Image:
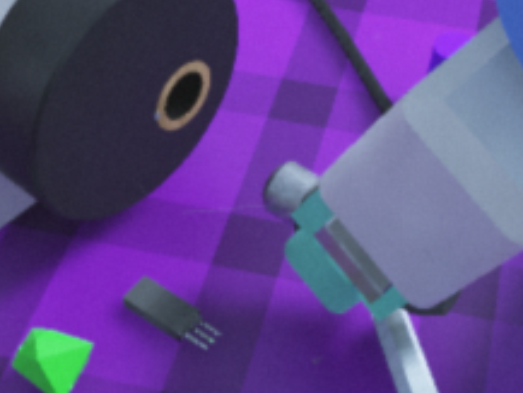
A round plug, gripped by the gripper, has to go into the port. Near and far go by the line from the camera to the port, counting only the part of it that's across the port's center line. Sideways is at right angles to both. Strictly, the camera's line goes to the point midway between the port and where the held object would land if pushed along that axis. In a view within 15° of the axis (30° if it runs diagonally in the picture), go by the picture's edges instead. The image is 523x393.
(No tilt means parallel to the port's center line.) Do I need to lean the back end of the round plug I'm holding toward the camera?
Yes.
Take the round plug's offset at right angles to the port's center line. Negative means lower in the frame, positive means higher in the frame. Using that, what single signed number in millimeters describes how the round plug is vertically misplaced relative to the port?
-7 mm
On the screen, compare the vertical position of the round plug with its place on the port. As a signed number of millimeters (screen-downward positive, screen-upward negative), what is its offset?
+7 mm
